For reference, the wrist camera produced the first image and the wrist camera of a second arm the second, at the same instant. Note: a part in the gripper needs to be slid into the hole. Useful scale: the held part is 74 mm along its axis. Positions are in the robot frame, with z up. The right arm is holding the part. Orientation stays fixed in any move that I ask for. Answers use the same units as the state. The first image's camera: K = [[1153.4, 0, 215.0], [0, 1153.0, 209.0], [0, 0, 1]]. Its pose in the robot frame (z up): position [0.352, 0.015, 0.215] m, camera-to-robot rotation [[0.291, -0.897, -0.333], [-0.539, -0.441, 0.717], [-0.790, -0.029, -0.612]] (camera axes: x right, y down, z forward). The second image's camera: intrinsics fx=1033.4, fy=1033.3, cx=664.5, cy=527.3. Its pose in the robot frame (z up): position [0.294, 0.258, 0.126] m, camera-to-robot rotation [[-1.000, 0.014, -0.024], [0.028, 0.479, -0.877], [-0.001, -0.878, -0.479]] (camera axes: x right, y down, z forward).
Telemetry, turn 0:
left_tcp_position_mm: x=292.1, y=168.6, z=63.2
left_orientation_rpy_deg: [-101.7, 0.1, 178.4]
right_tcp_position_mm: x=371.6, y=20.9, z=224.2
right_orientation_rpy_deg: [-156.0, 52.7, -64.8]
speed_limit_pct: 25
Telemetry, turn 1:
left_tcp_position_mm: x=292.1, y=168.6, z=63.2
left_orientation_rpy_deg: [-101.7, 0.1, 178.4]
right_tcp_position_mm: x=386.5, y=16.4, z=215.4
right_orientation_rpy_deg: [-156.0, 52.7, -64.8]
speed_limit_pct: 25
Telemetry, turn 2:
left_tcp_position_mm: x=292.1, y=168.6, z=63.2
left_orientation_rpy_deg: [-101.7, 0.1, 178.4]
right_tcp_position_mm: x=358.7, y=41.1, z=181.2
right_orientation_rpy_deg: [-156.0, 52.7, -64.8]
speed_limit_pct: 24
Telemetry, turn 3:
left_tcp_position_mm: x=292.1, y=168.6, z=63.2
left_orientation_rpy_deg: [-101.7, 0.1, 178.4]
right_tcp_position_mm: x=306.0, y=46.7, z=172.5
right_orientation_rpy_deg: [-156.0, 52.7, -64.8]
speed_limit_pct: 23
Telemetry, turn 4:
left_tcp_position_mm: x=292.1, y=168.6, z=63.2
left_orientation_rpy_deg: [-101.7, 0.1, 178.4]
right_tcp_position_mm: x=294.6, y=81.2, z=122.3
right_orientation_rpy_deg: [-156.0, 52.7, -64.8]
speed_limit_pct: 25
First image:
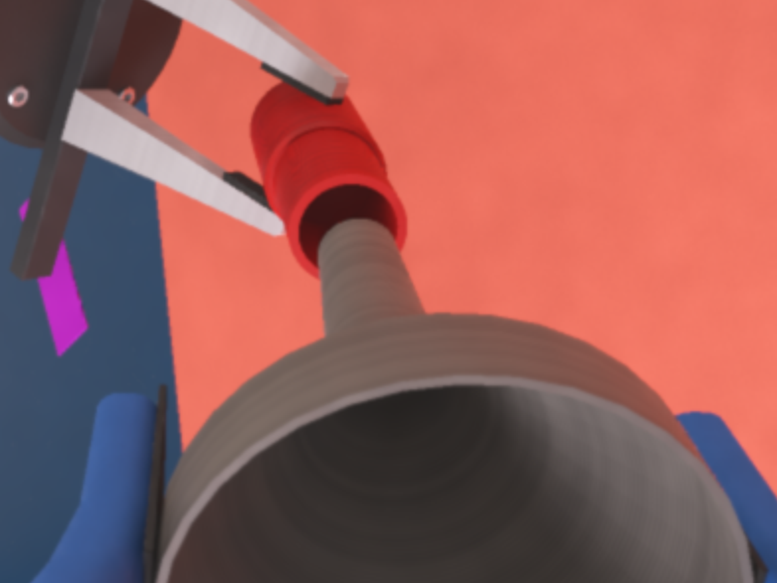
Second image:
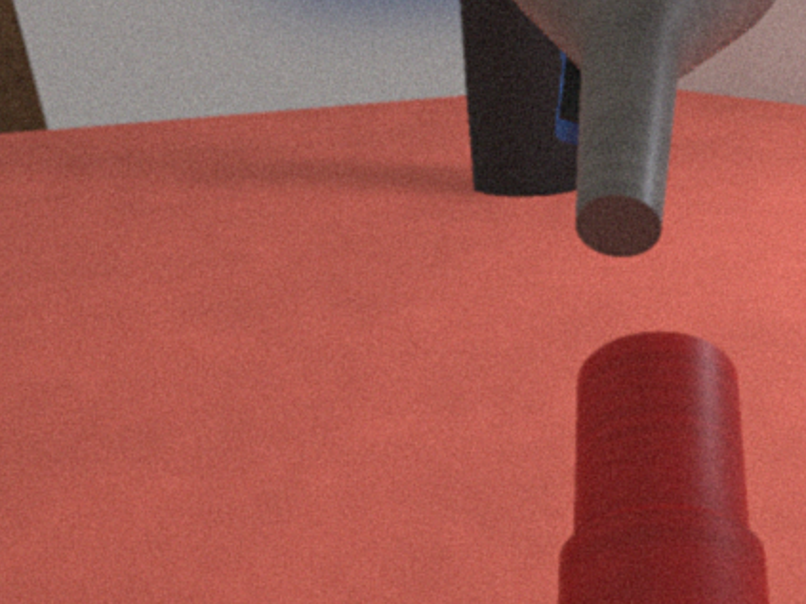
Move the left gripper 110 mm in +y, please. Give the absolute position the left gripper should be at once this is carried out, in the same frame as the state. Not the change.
x=292.1, y=278.6, z=63.2
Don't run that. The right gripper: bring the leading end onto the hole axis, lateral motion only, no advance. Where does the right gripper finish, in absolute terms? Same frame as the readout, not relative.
x=289.9, y=79.1, z=118.7
